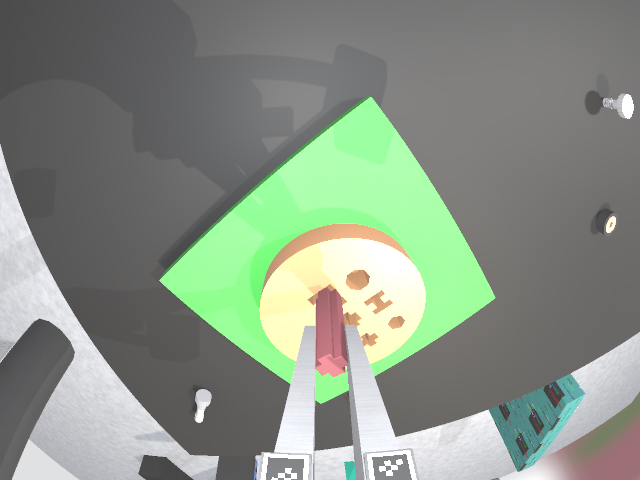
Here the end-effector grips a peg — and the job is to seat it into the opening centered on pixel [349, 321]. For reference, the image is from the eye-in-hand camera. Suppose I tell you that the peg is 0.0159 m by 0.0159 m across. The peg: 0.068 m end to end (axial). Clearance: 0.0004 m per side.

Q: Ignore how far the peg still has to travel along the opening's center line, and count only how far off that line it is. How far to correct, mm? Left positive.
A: -11.8 mm

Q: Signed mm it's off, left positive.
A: 11.8 mm

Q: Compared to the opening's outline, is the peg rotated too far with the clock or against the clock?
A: with

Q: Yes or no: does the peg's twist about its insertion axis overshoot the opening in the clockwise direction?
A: Yes

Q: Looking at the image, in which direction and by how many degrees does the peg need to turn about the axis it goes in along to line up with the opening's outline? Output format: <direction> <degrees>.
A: counterclockwise 8

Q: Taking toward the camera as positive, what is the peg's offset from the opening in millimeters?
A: 29.5 mm

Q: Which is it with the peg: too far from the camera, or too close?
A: Too close to the camera, 29.5 mm.

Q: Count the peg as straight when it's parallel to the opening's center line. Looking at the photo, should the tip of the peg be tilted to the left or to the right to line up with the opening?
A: To the left.

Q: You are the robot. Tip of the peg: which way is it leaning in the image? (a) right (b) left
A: a

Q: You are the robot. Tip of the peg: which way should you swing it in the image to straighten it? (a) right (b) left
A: b

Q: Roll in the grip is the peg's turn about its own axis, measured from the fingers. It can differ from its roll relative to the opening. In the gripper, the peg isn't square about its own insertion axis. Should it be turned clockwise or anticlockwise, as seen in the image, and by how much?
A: clockwise, 32°

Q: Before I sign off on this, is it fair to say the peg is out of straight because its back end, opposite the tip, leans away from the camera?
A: No

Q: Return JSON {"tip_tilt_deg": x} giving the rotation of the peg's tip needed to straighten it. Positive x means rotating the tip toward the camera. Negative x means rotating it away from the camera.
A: {"tip_tilt_deg": 5}
